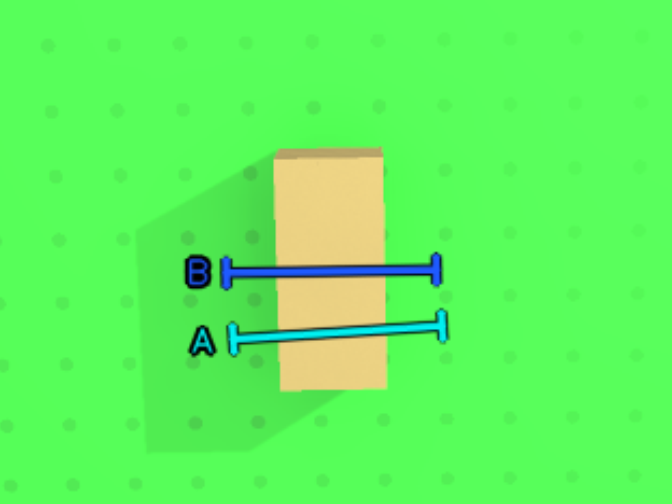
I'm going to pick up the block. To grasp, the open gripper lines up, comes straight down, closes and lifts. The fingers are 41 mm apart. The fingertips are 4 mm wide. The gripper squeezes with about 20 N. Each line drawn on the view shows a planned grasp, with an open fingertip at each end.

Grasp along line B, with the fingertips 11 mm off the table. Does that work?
Yes
